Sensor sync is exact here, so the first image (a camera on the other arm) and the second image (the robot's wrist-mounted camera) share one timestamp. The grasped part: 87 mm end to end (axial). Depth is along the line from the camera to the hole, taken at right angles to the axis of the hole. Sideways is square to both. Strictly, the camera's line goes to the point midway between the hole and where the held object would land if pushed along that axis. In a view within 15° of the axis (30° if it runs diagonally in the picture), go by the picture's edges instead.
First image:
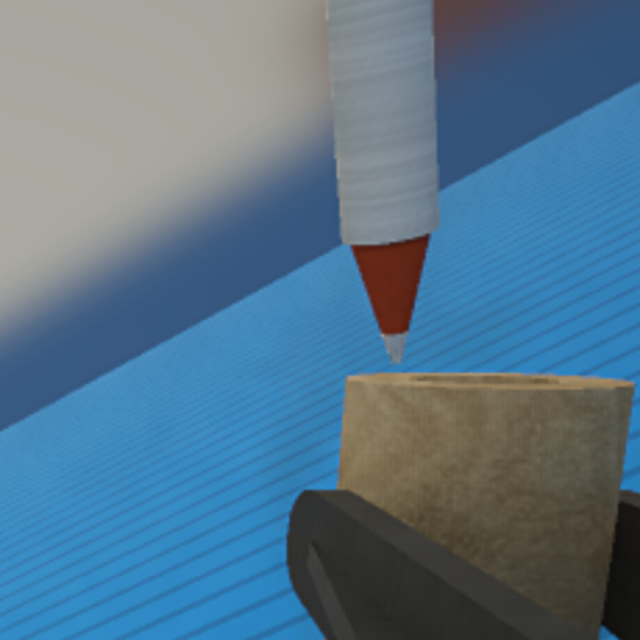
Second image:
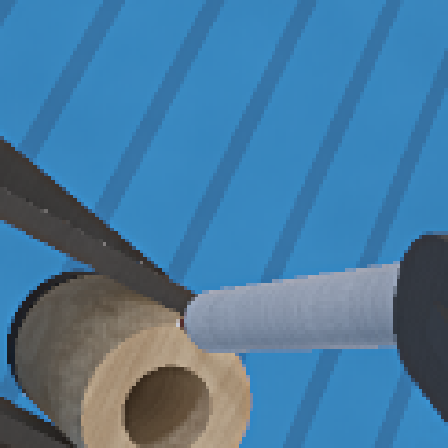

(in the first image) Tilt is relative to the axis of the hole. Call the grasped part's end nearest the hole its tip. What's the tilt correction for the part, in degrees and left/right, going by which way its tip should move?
7° left
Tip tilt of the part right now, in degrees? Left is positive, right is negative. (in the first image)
-7°
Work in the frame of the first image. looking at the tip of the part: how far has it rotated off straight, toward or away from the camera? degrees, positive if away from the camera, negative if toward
+16°
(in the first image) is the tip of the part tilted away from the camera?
yes
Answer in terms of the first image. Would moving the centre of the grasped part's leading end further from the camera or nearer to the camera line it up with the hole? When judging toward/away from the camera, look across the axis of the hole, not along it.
Further
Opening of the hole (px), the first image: (481, 379)
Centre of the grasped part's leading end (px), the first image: (396, 362)
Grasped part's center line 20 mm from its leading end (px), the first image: (386, 162)
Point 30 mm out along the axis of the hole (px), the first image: (513, 88)
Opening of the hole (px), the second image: (167, 410)
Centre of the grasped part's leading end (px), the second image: (180, 324)
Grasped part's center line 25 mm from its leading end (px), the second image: (248, 318)
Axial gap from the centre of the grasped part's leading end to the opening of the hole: 2.4 mm
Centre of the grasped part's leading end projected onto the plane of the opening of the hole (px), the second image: (173, 320)
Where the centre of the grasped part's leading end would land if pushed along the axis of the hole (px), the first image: (394, 385)
